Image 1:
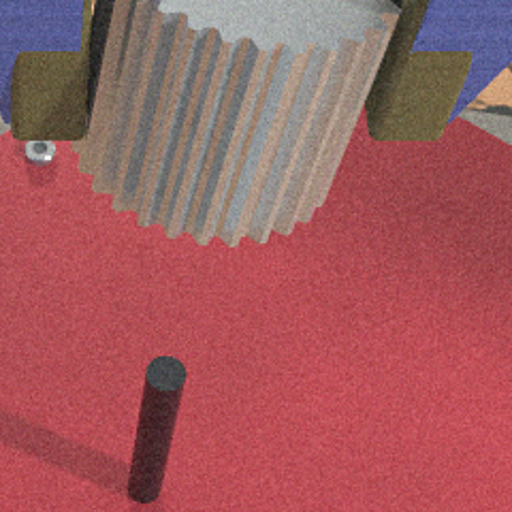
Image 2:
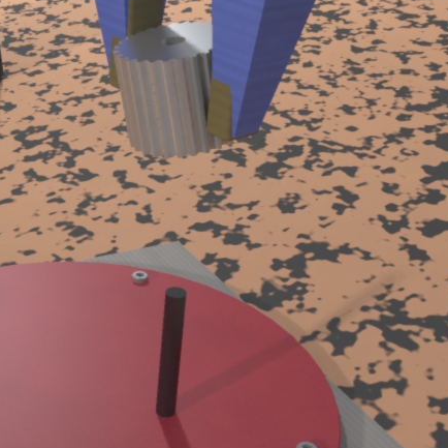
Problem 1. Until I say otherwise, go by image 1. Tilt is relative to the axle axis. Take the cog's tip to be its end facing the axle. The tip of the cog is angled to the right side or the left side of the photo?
It is angled to the left side.
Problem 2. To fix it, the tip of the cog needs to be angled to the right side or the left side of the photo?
It needs to be angled to the right side.
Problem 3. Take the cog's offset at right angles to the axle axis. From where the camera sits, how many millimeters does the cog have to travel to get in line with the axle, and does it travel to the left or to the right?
0.7 mm, to the right
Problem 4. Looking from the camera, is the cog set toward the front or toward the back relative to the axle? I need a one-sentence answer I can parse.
It is set toward the back.
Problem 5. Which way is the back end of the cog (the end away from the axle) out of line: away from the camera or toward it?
Away from the camera
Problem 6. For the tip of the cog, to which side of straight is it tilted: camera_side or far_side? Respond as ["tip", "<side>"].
["tip", "camera_side"]
